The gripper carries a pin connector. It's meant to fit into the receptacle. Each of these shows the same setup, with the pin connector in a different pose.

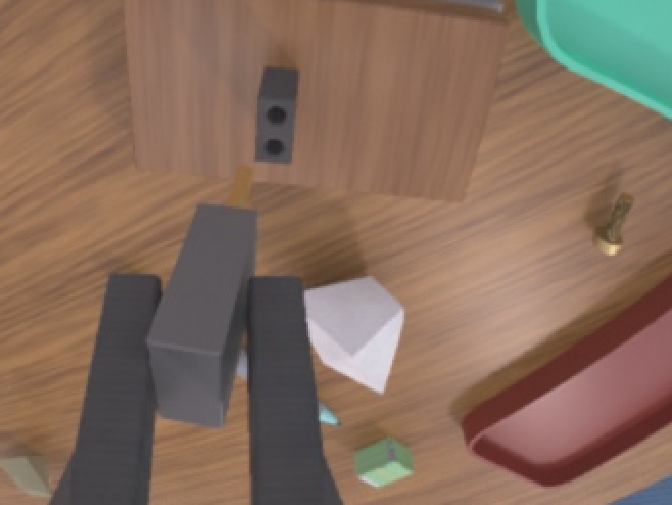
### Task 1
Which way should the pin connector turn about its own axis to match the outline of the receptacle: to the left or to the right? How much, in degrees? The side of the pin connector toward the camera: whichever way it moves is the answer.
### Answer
Right, 1°
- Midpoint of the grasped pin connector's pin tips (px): (245, 190)
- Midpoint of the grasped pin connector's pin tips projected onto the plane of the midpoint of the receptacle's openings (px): (259, 121)
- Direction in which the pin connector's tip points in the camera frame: [0.20, -0.61, 0.77]

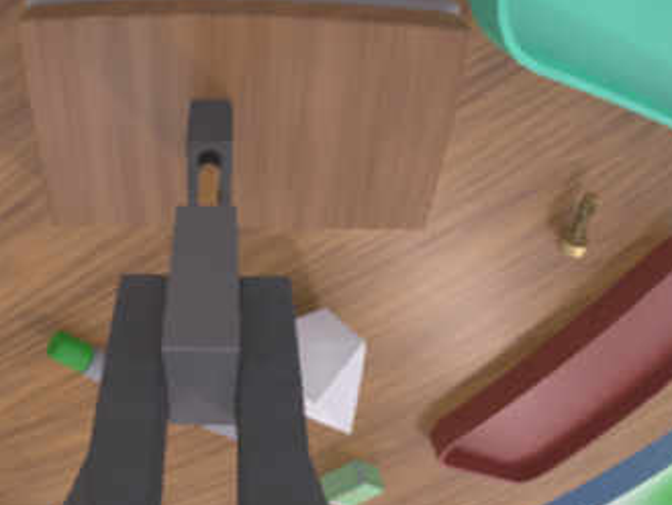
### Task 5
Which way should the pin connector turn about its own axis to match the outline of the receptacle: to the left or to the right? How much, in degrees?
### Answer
0°
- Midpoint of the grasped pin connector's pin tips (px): (209, 189)
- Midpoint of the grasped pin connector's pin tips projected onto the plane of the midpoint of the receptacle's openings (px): (209, 180)
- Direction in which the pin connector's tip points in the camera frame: [0.01, -0.61, 0.79]

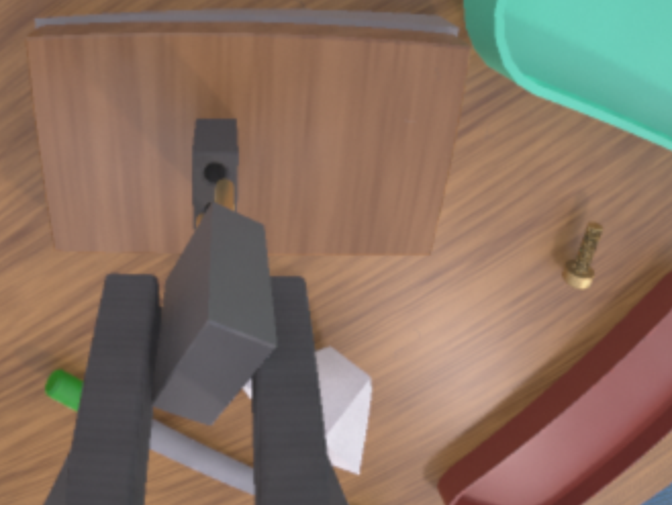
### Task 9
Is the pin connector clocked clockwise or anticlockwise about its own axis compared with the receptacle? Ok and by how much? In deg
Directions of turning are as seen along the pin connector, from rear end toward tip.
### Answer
Clockwise, 27°
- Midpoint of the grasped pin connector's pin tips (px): (214, 203)
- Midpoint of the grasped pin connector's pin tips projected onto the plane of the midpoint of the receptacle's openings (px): (214, 201)
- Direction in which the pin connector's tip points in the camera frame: [0.01, -0.51, 0.86]

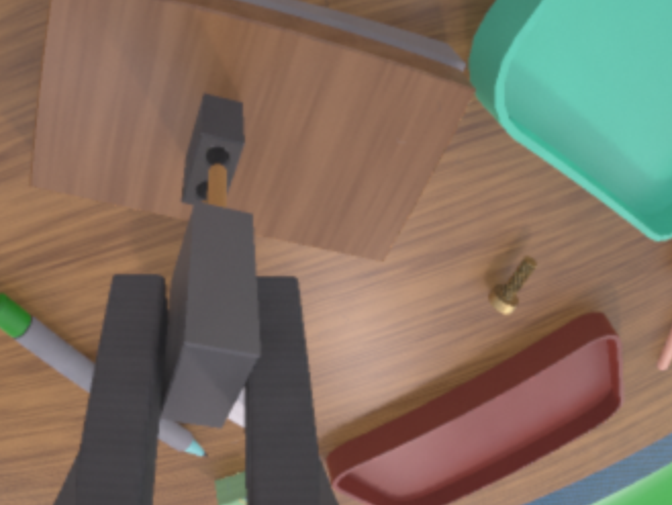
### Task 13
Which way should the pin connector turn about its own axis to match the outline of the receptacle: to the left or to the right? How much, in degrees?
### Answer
0°
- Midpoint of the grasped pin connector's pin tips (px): (211, 190)
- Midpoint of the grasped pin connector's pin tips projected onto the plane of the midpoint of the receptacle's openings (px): (212, 172)
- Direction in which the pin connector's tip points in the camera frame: [0.01, -0.61, 0.79]
